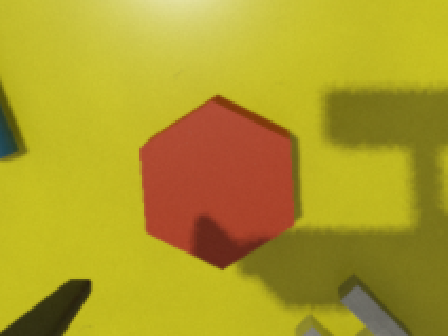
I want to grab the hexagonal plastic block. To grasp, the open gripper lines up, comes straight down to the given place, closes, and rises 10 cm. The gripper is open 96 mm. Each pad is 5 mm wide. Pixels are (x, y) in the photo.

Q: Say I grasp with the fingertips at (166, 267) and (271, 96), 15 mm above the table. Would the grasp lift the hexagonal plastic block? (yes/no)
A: yes
